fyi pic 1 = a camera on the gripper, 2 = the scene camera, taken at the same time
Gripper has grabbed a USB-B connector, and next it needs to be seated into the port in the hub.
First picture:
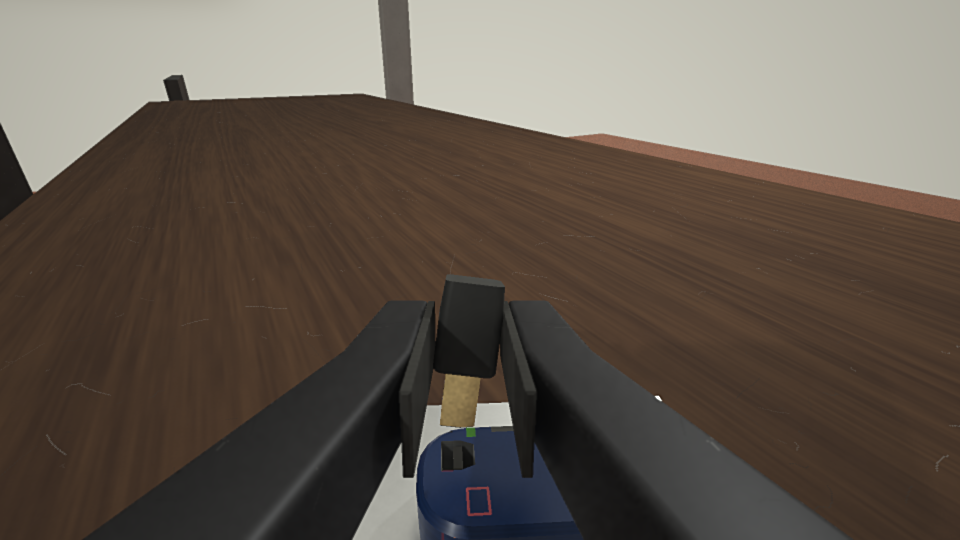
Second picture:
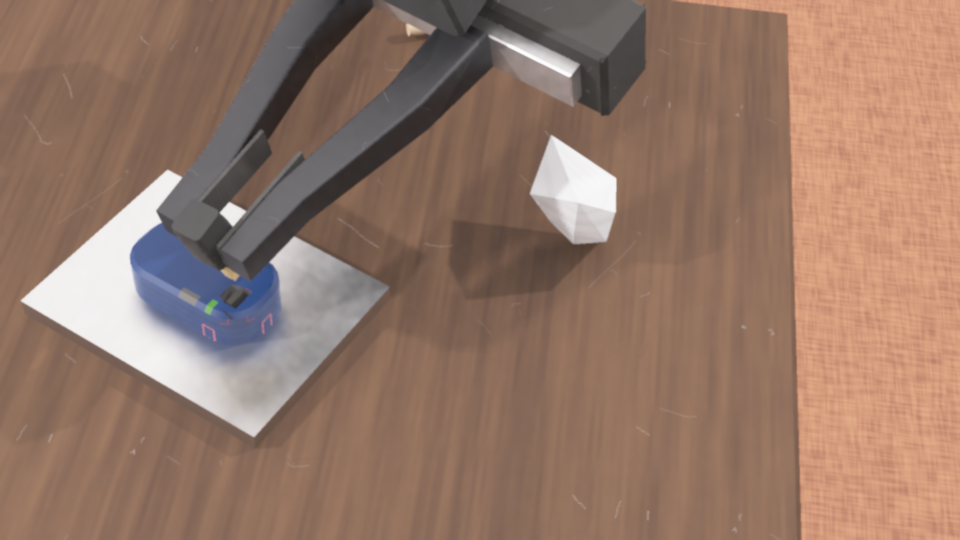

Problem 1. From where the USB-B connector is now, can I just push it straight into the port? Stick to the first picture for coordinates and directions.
No. Tilt the USB-B connector's back end 8° left and 20° closer to the camera, pivoting on its tip. Turn it 3° counterclockwise, as seen from its back end. Move the USB-B connector 1.6 mm farther from the camera. Then guide it straight in.
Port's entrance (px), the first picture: [457, 454]
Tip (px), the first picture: [457, 419]
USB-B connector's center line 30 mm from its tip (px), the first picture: [474, 283]
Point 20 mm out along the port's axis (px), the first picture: [456, 388]
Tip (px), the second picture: [234, 267]
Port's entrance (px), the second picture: [234, 295]
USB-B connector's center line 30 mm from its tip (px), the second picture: [195, 220]
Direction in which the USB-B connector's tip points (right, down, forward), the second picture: [0.25, 0.47, 0.85]
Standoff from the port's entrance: 12.6 mm
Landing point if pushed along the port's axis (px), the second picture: [237, 292]
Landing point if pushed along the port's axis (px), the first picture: [457, 460]
